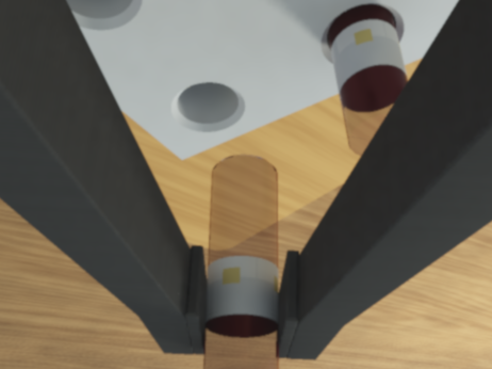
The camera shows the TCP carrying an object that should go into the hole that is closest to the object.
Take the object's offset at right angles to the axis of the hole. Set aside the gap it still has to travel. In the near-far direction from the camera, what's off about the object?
It's too near the camera.
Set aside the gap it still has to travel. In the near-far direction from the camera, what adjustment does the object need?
Move it farther from the camera.
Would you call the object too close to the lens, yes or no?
Yes
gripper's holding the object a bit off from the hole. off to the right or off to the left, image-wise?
to the right
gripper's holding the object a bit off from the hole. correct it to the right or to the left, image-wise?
to the left
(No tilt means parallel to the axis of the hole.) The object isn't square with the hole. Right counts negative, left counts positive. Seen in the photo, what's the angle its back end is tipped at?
6°
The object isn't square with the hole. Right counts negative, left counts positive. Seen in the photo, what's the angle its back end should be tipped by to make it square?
-6°
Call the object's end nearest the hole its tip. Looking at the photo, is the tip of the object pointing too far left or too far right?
It's pointing too far right.
